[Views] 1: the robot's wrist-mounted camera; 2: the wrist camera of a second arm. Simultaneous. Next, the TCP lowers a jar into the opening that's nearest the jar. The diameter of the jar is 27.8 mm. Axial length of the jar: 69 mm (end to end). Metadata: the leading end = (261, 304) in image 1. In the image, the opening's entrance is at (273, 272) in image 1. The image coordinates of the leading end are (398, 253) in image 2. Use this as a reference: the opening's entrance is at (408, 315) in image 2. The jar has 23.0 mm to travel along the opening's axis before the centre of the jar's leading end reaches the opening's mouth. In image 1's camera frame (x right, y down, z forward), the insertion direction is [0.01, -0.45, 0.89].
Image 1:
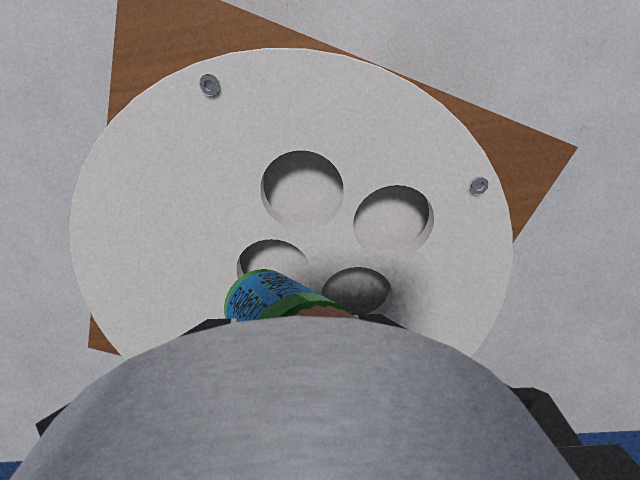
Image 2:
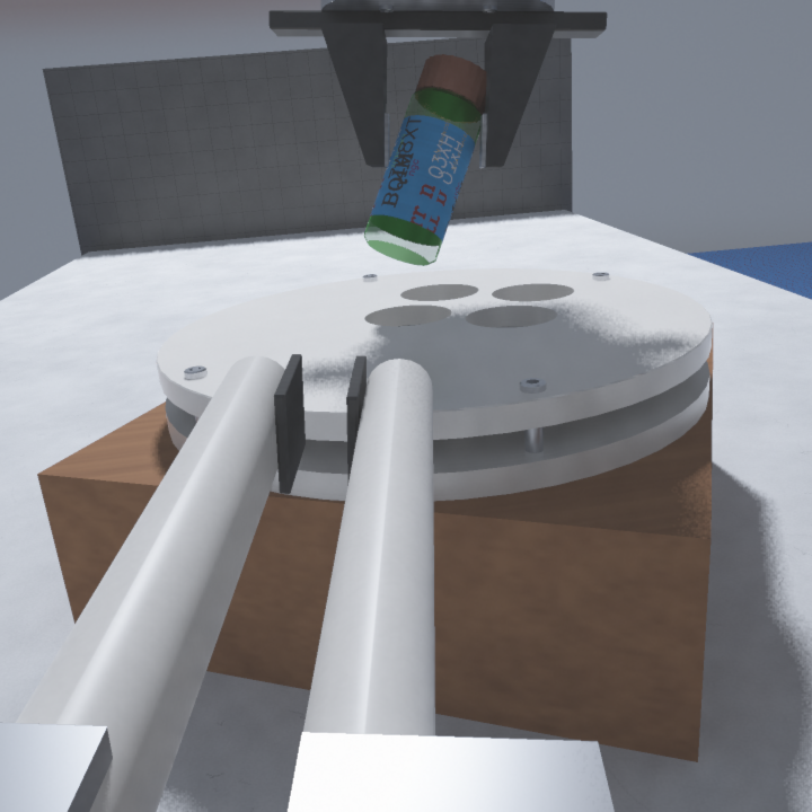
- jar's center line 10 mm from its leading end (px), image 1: (267, 311)
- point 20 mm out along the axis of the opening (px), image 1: (267, 300)
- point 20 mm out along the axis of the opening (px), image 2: (403, 261)
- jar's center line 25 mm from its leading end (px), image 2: (420, 188)
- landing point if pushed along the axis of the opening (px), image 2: (403, 315)
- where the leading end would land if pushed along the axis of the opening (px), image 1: (269, 272)
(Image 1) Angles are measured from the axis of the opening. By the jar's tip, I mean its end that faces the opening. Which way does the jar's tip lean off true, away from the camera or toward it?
Away
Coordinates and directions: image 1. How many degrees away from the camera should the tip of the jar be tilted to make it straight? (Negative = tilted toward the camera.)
-28°
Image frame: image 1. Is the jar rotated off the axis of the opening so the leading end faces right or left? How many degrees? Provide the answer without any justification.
16 deg left
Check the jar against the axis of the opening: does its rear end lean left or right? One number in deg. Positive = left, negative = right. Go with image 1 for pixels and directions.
-16
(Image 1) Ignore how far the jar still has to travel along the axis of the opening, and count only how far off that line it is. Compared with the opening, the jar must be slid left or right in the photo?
Right
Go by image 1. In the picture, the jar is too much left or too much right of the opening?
Too much left
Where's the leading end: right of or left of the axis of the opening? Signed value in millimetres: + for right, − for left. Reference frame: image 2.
-2
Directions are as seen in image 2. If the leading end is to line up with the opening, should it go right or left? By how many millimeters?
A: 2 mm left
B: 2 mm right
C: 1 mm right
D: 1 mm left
B
